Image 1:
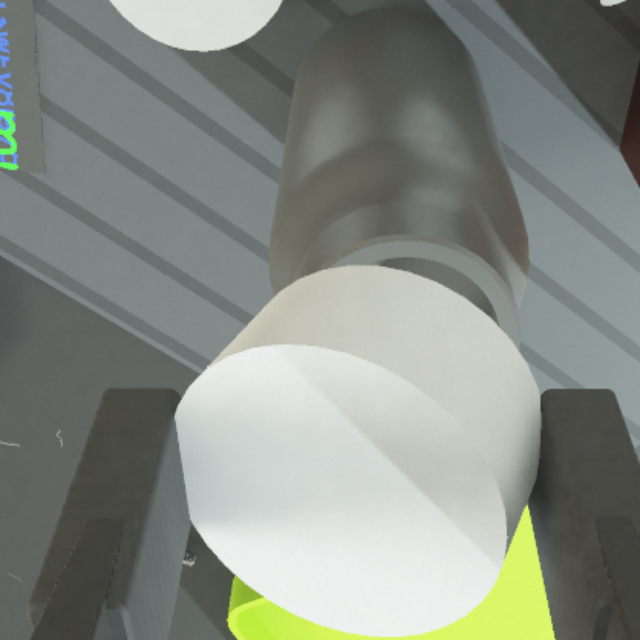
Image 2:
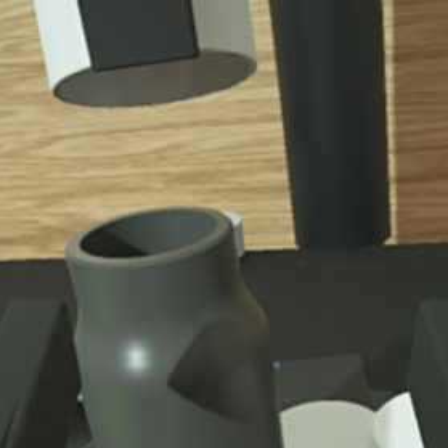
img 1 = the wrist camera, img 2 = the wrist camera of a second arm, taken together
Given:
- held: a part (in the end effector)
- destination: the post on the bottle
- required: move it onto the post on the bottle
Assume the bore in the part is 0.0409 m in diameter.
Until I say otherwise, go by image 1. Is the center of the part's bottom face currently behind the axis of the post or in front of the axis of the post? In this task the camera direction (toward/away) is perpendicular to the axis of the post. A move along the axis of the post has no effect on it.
In front
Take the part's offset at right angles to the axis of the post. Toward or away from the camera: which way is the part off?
Toward the camera
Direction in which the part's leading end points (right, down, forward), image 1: [0.33, -0.60, 0.73]
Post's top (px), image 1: (404, 346)
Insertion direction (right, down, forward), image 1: [-0.03, -0.64, 0.77]
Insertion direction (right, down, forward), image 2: [0.11, 0.85, 0.51]
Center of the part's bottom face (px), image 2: (156, 82)
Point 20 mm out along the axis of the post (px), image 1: (409, 415)
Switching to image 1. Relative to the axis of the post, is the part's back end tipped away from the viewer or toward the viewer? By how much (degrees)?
2° toward
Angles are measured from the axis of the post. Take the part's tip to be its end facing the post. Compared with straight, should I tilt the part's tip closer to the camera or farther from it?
Closer to the camera.
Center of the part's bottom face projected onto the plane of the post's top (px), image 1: (384, 304)
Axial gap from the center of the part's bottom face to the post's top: 31.1 mm
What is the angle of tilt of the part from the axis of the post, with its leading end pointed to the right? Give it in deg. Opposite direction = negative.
+21
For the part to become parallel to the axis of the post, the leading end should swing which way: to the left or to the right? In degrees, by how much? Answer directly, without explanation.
21° left
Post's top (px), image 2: (148, 232)
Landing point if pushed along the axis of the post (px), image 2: (181, 222)
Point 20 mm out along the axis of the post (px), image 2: (130, 143)
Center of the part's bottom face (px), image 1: (389, 414)
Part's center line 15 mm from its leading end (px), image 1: (349, 477)
